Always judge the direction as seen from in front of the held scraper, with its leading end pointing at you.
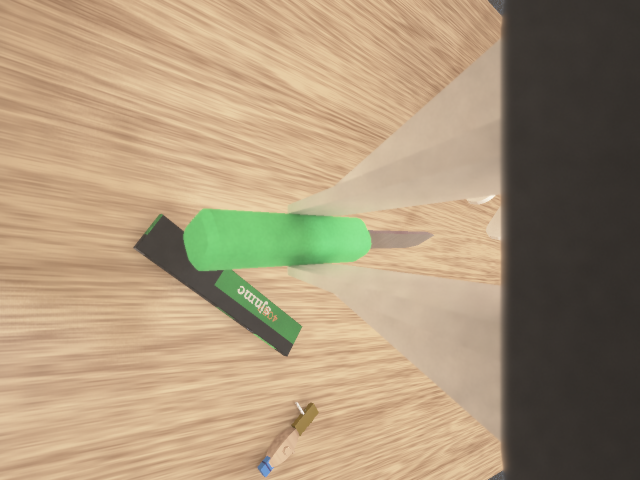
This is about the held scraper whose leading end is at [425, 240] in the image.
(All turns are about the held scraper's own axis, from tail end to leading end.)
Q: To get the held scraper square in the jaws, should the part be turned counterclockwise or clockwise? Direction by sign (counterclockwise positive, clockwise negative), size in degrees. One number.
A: 28
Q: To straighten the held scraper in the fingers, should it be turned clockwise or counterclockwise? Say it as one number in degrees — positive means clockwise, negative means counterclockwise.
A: -28
